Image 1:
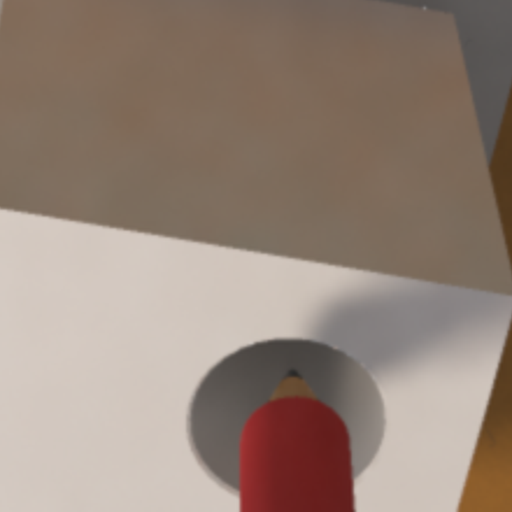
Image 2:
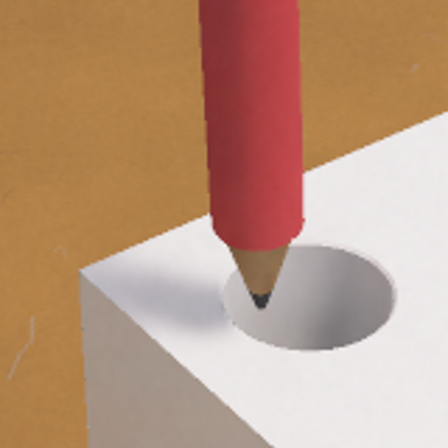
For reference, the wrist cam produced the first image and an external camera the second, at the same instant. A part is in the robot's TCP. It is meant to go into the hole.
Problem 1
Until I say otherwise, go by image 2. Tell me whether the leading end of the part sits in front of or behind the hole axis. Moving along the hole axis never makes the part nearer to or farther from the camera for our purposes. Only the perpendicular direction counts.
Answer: In front
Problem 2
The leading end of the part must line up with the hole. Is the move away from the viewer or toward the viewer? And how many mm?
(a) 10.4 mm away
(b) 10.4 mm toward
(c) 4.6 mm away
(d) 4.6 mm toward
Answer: c
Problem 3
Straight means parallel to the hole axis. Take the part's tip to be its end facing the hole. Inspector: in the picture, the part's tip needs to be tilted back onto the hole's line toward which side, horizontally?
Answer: Left
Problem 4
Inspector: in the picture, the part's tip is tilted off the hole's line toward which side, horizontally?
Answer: Right
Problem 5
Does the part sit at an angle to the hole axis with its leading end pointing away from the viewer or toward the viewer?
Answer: Away
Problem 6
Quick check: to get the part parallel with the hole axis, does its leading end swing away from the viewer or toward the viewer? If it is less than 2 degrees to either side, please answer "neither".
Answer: Toward
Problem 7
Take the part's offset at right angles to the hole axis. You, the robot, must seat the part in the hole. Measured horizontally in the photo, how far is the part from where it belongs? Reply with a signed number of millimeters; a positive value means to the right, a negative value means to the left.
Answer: -4.5 mm
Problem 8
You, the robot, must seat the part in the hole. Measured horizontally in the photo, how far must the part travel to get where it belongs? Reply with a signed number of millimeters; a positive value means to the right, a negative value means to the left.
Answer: +4.5 mm
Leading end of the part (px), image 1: [292, 373]
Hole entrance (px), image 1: [288, 423]
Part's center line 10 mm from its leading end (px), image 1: [295, 440]
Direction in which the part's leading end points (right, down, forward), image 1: [0.04, -0.32, 0.95]
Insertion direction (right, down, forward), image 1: [0.02, -0.37, 0.93]
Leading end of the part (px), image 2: [261, 306]
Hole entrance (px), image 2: [308, 294]
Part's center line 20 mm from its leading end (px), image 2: [254, 140]
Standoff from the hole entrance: 2.0 mm
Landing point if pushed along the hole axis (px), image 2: [261, 323]
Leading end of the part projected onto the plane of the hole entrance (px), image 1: [291, 359]
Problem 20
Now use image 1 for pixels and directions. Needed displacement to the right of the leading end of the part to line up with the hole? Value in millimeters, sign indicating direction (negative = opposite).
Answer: -0.6
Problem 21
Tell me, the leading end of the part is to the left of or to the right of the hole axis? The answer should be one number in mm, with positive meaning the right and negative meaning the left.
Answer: 0.6
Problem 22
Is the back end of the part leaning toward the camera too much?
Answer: Yes
